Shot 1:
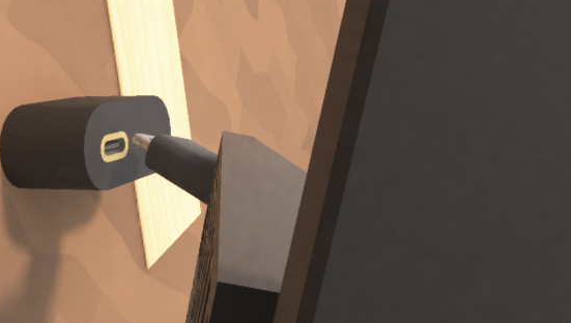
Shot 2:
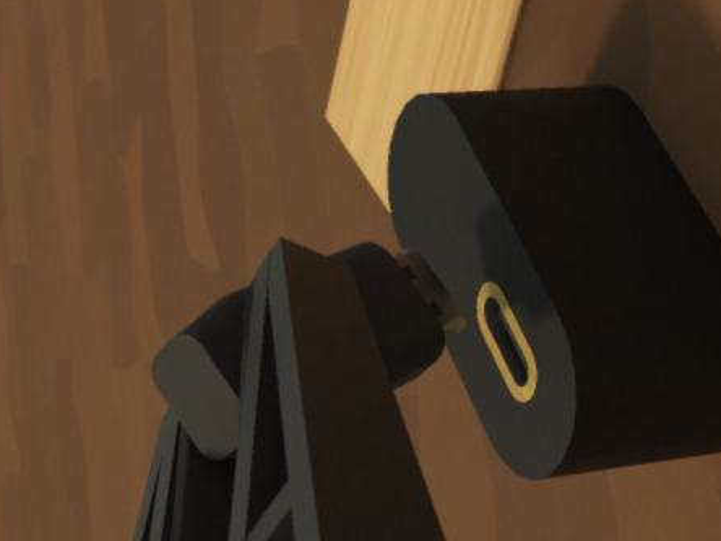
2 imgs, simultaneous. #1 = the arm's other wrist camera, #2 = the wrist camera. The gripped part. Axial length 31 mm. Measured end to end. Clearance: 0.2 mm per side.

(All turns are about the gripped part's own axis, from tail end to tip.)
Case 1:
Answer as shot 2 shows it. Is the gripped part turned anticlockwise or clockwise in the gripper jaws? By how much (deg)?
Clockwise, 10.7 deg
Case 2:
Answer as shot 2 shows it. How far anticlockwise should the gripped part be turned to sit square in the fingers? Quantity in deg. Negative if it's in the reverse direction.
10.7
